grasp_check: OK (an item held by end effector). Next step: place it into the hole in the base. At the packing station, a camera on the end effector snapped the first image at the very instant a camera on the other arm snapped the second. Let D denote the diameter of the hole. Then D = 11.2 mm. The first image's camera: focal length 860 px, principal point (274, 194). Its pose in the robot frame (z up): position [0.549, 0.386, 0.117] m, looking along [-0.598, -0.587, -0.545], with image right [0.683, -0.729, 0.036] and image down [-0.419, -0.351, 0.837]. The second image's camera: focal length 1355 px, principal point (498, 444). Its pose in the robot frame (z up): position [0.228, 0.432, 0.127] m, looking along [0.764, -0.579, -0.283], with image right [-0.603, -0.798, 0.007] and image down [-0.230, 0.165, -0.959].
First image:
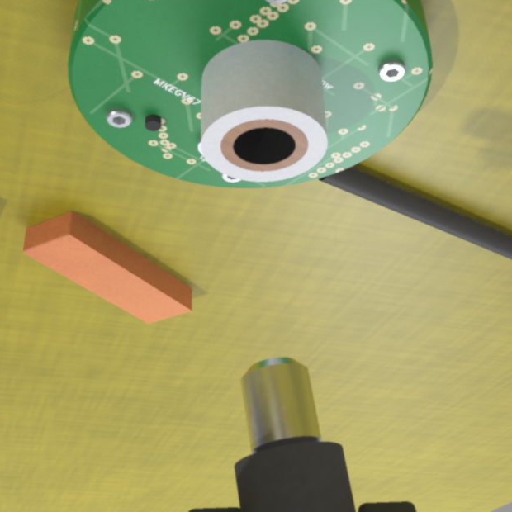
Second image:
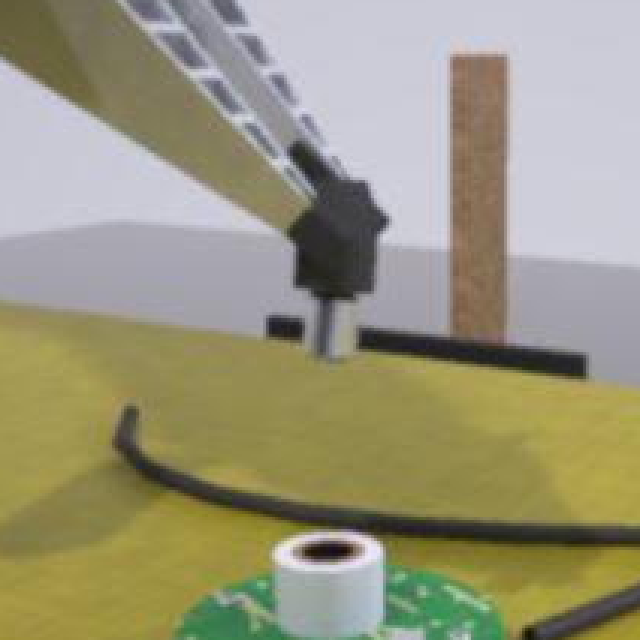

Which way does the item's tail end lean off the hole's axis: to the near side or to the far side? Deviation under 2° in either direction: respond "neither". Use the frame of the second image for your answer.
far side
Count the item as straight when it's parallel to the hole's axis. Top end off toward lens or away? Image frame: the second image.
away
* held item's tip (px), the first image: (272, 365)
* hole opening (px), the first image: (264, 146)
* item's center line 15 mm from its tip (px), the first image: (289, 464)
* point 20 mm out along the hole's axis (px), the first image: (268, 244)
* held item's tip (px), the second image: (329, 360)
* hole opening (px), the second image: (328, 551)
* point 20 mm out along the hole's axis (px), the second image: (325, 459)
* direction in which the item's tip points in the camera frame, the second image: [-0.09, 0.98, 0.17]
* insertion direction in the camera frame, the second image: [-0.01, 0.96, 0.28]
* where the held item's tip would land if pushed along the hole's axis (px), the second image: (334, 551)
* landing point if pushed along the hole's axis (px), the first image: (264, 150)
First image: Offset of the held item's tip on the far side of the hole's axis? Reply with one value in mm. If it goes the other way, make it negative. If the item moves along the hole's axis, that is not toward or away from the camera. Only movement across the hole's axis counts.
1.3
